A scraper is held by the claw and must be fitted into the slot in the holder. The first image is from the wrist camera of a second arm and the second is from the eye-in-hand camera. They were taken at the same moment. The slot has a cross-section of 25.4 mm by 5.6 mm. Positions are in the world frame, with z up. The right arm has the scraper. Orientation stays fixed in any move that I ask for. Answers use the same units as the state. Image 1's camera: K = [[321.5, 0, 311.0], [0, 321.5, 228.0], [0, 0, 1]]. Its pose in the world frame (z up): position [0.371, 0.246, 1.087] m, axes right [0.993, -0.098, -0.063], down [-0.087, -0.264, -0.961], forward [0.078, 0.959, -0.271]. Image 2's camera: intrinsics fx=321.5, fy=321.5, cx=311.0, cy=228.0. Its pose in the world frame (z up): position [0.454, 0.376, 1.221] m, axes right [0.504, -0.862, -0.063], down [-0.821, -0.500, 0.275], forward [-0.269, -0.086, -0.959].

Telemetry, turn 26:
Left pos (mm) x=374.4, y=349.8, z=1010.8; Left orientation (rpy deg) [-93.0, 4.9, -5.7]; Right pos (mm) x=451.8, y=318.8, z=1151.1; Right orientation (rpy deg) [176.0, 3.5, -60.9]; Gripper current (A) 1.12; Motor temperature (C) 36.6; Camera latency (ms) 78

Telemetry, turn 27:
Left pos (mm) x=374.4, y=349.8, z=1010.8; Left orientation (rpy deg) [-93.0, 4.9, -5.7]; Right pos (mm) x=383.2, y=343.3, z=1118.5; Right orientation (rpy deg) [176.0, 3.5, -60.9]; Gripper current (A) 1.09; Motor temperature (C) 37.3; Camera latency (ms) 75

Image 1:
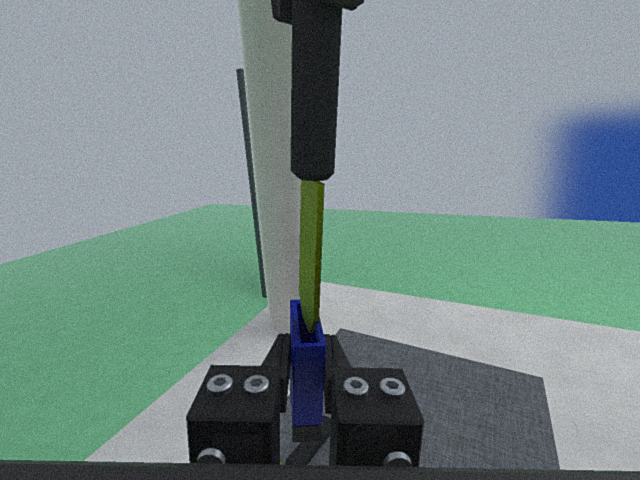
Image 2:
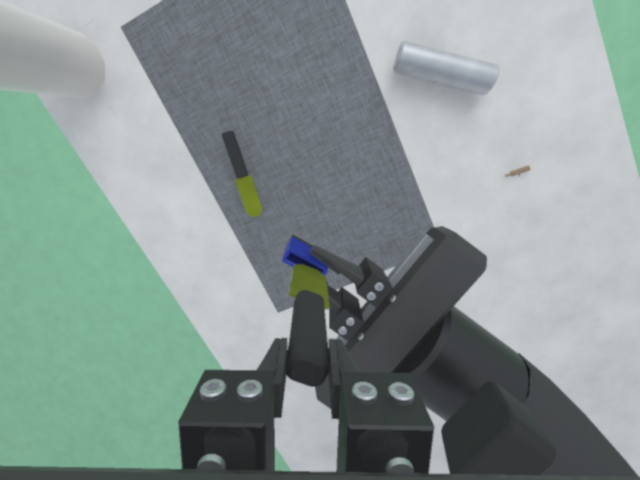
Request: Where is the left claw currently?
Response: x=374.4, y=349.8, z=1010.8
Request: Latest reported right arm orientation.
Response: [176.0, 3.5, -60.9]
